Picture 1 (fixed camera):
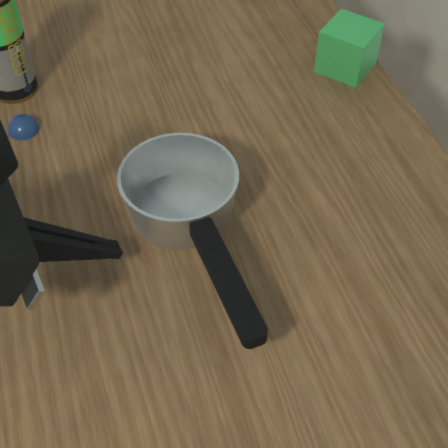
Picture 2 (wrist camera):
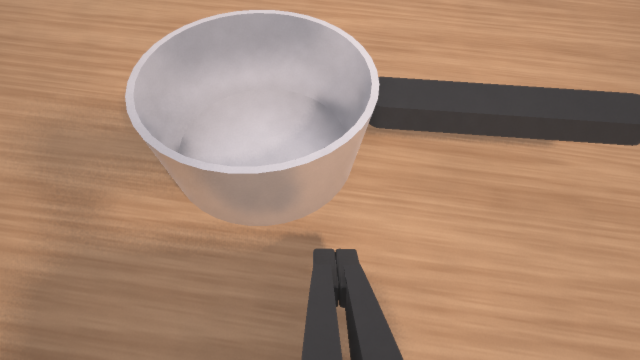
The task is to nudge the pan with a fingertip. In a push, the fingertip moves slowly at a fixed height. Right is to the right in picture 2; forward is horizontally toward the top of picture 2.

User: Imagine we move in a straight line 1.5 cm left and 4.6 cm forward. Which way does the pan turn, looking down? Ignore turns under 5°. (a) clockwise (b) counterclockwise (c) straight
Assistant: c

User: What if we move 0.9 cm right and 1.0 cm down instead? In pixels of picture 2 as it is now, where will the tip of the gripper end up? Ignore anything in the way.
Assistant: (354, 267)

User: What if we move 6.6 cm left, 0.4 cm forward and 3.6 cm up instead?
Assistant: (147, 198)
